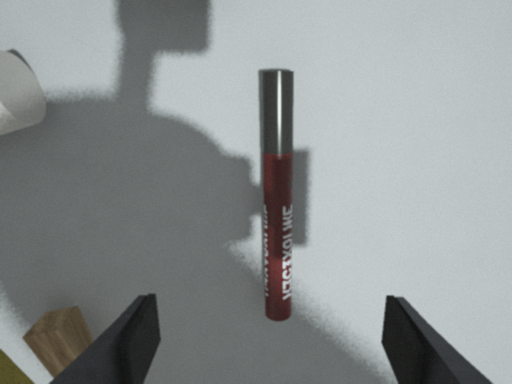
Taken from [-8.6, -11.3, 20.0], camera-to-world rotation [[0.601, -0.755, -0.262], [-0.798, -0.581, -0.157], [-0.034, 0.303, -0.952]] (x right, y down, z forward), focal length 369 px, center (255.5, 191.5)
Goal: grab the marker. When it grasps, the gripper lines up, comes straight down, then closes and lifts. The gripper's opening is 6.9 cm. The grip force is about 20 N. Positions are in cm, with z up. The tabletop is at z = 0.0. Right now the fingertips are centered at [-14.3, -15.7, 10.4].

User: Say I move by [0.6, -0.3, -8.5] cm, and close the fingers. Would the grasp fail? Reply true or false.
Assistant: true
